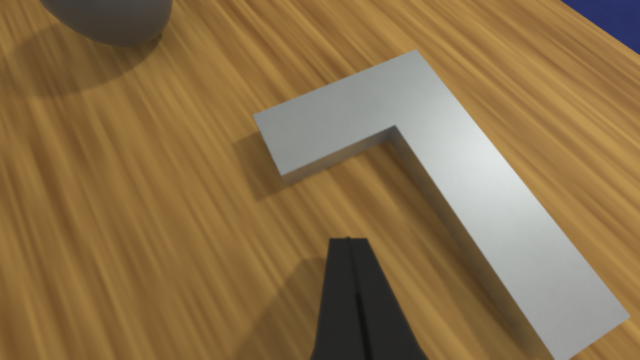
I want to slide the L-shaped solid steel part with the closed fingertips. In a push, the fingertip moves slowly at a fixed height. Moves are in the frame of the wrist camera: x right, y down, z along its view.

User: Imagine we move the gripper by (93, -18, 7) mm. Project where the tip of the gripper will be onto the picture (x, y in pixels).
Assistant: (586, 197)

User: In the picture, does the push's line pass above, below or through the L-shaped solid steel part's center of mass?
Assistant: Below it

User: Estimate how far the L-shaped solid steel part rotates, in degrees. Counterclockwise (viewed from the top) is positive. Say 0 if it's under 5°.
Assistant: 40

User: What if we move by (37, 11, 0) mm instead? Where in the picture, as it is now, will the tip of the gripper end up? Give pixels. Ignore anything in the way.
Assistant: (450, 278)
